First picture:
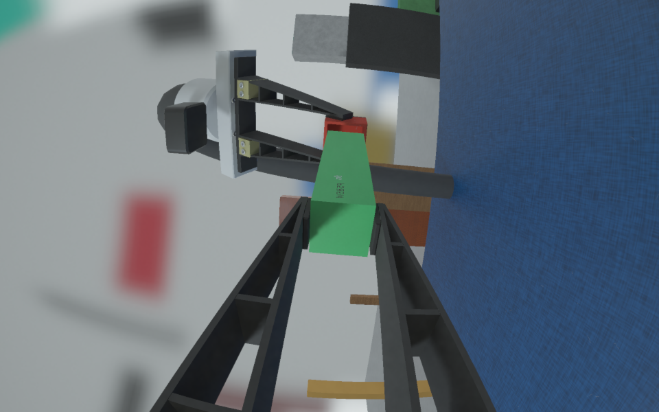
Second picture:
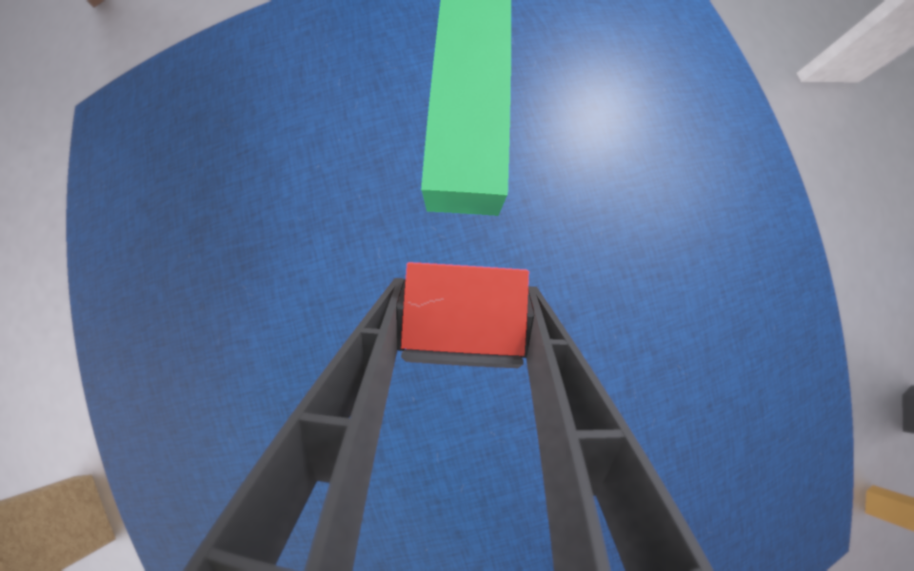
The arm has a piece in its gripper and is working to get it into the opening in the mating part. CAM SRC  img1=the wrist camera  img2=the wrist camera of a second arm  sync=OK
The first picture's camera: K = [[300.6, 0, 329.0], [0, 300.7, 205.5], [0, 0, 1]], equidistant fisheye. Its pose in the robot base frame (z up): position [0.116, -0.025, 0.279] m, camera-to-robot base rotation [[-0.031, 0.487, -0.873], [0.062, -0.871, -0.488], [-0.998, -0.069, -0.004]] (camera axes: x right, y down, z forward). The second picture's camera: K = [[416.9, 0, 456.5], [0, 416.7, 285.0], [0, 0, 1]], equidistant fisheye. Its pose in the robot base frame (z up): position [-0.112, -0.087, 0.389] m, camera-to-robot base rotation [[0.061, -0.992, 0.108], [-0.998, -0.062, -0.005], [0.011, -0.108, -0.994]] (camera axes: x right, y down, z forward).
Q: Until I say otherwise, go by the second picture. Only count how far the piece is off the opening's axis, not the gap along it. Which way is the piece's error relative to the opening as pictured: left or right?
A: Left
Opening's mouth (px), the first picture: [344, 142]
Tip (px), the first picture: [344, 148]
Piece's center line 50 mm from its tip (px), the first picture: [343, 179]
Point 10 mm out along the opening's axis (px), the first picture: [344, 146]
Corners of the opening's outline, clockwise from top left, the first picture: [327, 123], [364, 126], [360, 161], [325, 158]
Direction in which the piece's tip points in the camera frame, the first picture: [0.06, -0.48, 0.87]
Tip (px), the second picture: [463, 203]
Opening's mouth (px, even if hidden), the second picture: [466, 272]
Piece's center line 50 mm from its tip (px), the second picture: [472, 64]
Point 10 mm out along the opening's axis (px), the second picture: [468, 238]
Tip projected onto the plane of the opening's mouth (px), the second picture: [459, 272]
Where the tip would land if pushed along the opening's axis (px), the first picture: [344, 140]
